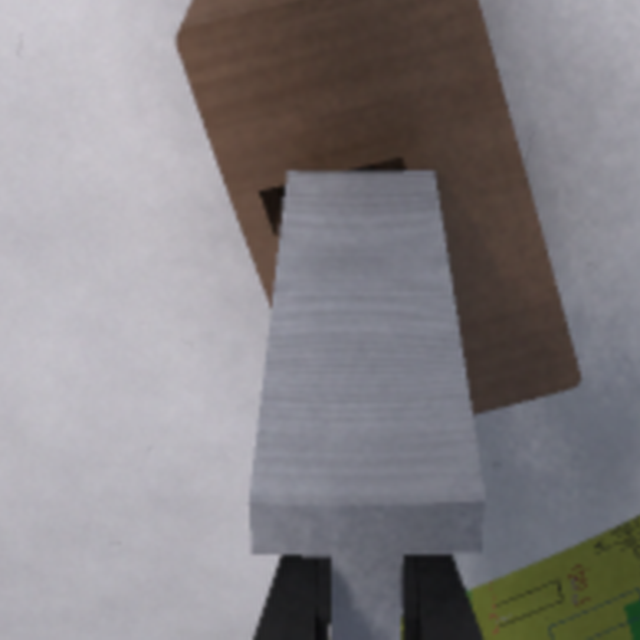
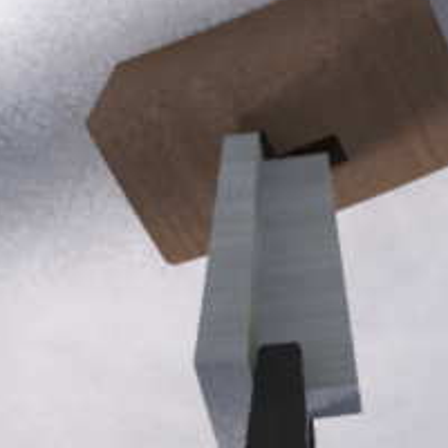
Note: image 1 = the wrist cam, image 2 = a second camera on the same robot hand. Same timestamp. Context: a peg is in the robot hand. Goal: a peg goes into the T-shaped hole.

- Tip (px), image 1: [360, 233]
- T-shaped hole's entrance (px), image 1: [350, 235]
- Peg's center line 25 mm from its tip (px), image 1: [362, 300]
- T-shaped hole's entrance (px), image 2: [295, 165]
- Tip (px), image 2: [280, 171]
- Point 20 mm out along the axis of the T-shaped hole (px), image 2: [297, 199]
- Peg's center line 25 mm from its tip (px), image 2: [281, 217]
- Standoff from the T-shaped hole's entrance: 0.67 cm
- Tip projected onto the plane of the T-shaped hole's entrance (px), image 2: [280, 161]
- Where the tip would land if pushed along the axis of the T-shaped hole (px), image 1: [360, 217]

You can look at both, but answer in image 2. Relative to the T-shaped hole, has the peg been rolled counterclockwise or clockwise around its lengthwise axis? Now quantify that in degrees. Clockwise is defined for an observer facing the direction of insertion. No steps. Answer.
16° clockwise

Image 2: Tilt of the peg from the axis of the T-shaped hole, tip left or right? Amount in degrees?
0°

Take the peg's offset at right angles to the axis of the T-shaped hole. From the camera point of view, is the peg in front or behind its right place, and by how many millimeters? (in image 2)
In front, 1.6 mm

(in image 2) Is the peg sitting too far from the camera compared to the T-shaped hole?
No

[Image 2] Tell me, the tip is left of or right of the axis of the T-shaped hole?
Left
